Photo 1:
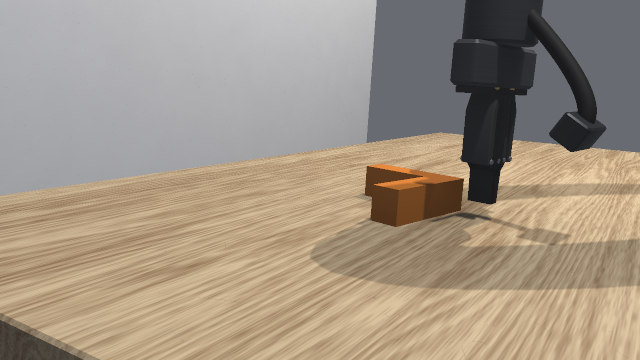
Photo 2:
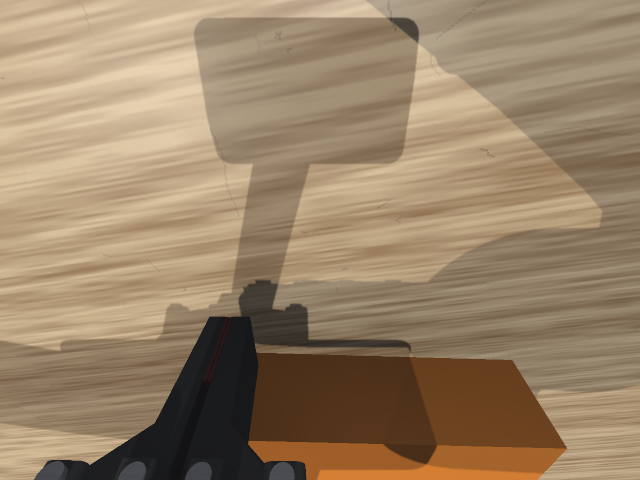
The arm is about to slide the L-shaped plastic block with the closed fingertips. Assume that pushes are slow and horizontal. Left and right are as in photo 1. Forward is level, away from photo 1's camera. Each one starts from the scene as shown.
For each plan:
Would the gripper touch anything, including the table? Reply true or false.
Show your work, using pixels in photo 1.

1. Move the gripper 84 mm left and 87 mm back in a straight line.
Path of the gripper's tip: (481, 201) to (409, 218)
Height above the table: 14 mm to 14 mm
Nothing is in the way.
Answer: false

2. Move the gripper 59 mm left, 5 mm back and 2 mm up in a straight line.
Path of the gripper's tip: (481, 201) to (422, 197)
Height above the table: 14 mm to 16 mm
After 16 mm, a finger hits the L-shaped plastic block at (459, 179).
Answer: true

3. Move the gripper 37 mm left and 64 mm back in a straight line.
Path of the gripper's tip: (481, 201) to (460, 215)
Height above the table: 14 mm to 14 mm
Nothing is in the way.
Answer: false
